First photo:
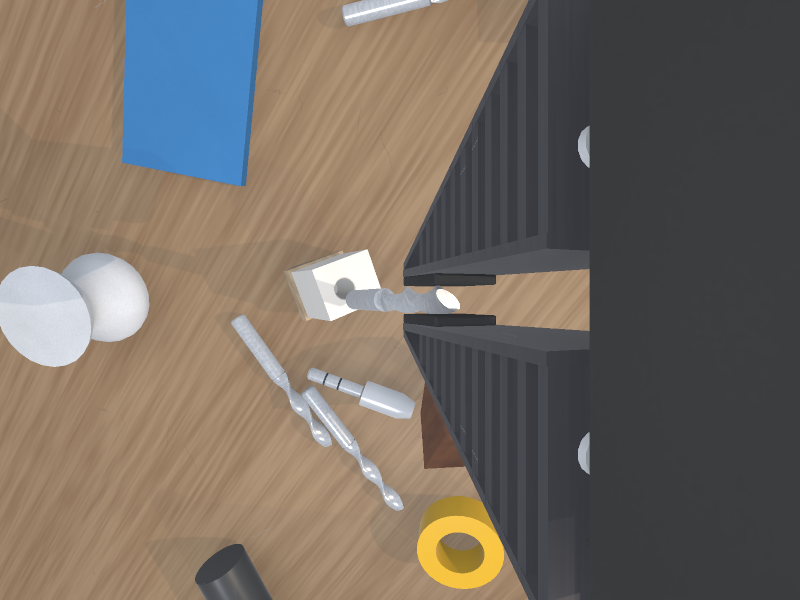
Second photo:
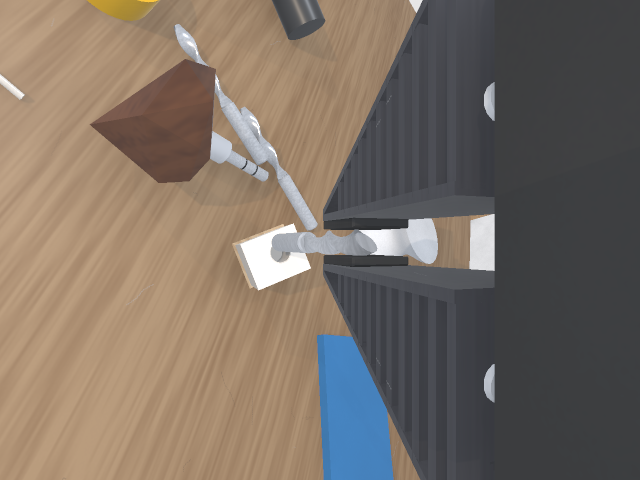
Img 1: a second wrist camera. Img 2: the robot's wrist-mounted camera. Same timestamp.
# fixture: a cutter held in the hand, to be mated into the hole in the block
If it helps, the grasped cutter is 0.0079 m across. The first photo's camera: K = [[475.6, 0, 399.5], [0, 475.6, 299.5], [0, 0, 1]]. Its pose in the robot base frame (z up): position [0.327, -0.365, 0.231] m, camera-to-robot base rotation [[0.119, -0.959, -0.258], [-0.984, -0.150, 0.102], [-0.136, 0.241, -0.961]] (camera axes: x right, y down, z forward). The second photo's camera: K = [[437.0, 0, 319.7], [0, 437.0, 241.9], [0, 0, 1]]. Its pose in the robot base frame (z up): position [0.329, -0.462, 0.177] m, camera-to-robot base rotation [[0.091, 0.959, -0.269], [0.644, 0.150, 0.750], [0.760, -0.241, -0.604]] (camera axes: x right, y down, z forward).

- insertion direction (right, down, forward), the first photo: [-0.47, -0.02, 0.88]
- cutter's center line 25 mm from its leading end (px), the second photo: (297, 242)

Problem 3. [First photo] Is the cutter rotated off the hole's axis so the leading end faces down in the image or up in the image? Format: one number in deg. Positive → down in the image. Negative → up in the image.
1
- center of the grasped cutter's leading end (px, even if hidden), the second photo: (279, 242)
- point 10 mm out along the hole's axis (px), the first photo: (354, 288)
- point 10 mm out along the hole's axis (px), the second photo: (284, 252)

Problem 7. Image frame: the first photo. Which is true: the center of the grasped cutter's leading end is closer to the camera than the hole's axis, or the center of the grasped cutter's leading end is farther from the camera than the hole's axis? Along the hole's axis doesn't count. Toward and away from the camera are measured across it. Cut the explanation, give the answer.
farther

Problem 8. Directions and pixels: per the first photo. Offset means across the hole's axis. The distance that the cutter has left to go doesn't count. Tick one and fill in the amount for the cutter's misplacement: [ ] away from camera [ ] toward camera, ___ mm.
Away from camera, 1.6 mm
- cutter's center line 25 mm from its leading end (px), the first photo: (373, 299)
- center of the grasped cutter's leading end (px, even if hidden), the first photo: (354, 299)
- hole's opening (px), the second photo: (280, 252)

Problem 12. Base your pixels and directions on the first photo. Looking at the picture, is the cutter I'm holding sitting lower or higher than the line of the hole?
lower

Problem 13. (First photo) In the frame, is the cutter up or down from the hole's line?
It's down from the line in the frame.
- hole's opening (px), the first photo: (345, 288)
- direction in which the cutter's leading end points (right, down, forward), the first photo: [-0.37, 0.00, 0.93]

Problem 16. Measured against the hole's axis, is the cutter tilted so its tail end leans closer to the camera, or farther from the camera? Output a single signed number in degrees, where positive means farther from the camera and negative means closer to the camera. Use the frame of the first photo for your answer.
-7

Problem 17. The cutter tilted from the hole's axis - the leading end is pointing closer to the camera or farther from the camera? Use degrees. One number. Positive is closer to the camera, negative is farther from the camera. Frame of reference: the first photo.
-7
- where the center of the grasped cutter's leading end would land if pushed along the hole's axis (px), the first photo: (348, 299)
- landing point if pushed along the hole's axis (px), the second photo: (277, 242)

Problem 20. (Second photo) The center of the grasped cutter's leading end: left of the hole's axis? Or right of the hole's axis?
left

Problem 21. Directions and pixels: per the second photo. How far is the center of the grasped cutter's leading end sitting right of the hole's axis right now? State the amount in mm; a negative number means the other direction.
-1.6

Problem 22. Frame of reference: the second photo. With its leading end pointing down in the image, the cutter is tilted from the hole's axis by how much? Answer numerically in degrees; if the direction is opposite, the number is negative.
-1
